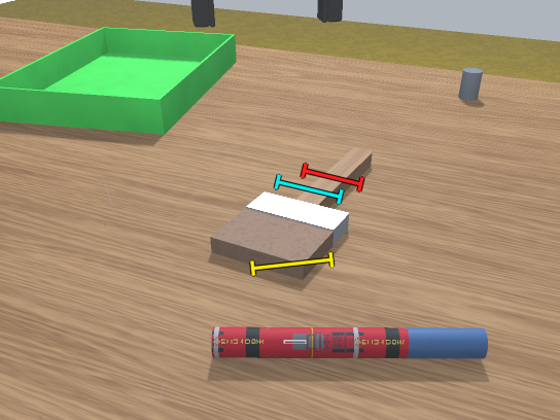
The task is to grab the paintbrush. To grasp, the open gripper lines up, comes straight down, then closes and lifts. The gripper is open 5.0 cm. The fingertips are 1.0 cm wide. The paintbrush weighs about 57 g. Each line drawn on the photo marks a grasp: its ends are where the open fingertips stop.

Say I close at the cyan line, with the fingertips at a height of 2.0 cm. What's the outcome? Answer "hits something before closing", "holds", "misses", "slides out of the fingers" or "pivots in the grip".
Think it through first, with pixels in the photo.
Open fingertips: [277, 181] and [340, 196]
Way in: clear.
Between the pads: nothing. They close 0.8 cm short of it.
Answer: misses
